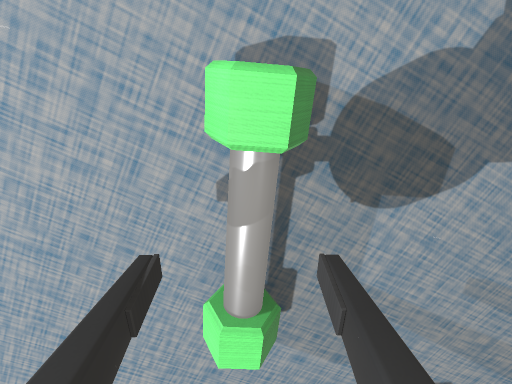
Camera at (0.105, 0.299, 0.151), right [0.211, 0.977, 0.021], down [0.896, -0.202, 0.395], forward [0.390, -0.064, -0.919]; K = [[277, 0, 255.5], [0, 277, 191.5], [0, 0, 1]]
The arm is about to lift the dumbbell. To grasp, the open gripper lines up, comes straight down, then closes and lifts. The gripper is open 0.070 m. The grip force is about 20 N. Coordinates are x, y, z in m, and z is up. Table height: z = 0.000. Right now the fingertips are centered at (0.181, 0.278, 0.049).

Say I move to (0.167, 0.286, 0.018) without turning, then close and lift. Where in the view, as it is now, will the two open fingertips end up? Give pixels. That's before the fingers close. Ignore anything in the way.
(184, 203) and (316, 203)

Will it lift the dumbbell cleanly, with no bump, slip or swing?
Yes

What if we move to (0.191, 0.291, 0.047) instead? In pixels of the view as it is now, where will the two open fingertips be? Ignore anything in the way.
(196, 273) and (346, 272)

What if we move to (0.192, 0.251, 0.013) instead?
(141, 248) and (260, 248)

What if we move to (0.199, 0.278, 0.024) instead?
(185, 261) and (311, 260)

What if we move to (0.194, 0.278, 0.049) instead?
(170, 285) and (320, 285)

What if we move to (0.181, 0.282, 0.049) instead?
(171, 263) and (327, 262)

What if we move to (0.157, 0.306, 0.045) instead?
(209, 198) and (374, 199)
